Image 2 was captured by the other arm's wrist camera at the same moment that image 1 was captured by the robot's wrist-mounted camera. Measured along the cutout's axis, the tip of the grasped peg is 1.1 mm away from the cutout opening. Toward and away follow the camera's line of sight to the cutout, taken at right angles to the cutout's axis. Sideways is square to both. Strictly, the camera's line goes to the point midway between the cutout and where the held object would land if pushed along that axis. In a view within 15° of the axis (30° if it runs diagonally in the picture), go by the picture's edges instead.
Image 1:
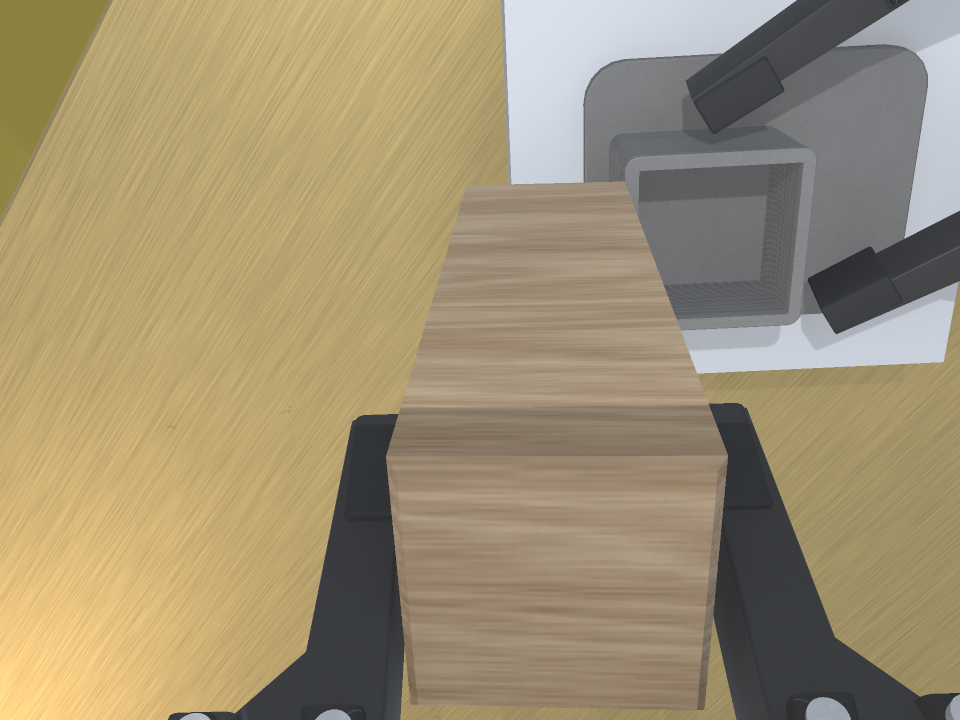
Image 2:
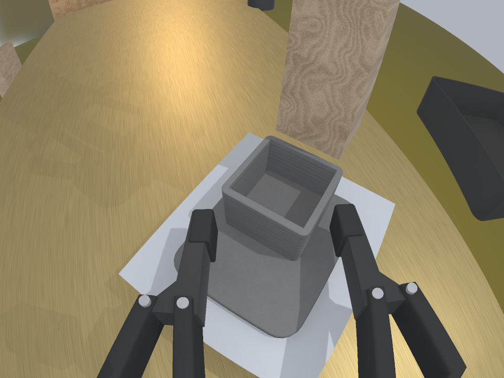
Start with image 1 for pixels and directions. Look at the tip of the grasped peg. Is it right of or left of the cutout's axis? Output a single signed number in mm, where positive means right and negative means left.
-37.8

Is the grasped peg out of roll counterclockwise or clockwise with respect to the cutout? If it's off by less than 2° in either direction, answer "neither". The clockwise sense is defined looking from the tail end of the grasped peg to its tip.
neither

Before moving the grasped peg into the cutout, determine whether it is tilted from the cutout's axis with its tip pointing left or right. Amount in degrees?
Right, 3°

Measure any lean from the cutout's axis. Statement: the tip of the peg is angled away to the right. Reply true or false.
true

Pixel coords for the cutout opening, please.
(716, 245)

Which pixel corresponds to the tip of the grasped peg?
(545, 256)

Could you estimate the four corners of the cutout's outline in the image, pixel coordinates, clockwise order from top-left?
(639, 171), (803, 162), (788, 314), (635, 321)

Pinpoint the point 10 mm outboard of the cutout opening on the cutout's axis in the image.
(726, 258)

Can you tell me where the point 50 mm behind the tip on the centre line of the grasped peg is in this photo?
(548, 340)

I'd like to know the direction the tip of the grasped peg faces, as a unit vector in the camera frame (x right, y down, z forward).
[0.06, -0.42, 0.91]

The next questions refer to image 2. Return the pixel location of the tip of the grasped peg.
(320, 128)

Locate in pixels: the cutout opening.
(285, 178)

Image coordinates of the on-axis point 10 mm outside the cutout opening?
(288, 164)

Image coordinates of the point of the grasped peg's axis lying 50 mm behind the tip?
(340, 46)

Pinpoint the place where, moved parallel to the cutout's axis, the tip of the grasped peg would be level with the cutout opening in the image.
(319, 130)

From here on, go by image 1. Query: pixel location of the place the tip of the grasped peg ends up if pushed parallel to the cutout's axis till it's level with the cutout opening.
(545, 255)

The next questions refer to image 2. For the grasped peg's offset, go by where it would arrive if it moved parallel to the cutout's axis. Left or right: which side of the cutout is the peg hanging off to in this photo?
right

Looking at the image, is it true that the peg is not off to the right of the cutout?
No
